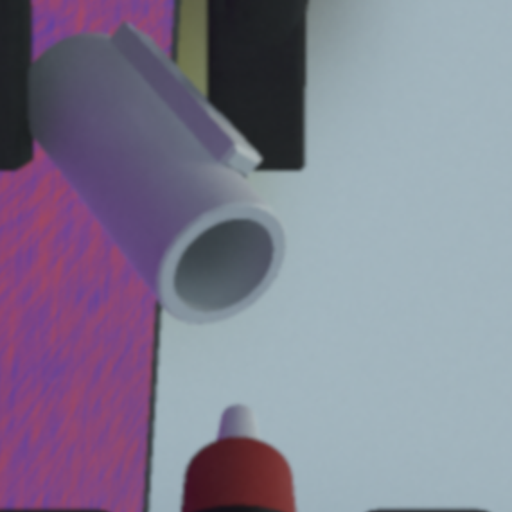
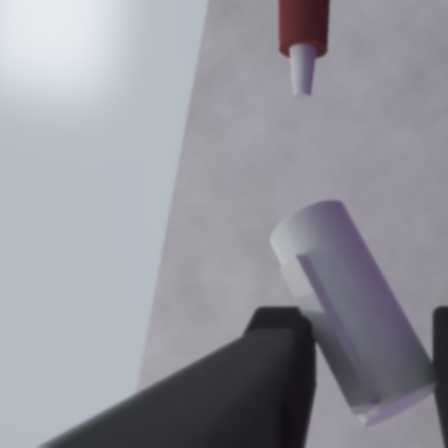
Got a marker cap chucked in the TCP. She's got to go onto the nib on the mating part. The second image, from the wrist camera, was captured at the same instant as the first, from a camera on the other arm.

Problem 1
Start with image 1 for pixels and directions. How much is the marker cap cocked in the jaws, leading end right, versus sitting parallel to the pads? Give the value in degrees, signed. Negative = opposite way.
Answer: +28
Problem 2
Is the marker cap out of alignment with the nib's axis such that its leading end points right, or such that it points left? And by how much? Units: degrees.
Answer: Right, 28°
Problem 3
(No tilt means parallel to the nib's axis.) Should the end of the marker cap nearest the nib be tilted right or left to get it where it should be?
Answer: left
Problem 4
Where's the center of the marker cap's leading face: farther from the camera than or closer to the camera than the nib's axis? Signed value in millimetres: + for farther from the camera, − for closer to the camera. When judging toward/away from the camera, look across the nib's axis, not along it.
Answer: -2
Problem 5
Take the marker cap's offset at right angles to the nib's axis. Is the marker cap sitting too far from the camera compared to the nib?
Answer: No
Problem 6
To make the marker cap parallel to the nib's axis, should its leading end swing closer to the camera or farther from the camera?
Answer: Closer
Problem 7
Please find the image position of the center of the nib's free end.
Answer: (238, 418)
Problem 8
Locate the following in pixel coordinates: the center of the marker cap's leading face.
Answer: (224, 265)
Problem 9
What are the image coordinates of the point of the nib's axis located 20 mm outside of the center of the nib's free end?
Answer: (238, 297)
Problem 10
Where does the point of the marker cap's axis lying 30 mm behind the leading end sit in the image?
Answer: (93, 107)
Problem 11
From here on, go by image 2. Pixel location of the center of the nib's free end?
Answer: (302, 96)
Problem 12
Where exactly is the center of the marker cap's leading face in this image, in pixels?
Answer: (307, 222)
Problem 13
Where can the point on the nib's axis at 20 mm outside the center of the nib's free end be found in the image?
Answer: (300, 207)
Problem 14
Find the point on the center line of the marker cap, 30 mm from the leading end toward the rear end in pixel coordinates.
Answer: (392, 382)
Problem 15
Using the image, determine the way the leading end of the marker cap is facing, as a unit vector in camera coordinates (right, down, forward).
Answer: [-0.46, -0.81, 0.35]
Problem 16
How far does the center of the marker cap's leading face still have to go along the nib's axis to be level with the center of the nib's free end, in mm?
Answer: 23 mm
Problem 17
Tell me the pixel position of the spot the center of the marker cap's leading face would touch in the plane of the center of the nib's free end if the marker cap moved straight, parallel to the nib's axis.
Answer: (309, 93)
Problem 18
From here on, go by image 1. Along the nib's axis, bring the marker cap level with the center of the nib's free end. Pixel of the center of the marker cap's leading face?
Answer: (222, 401)
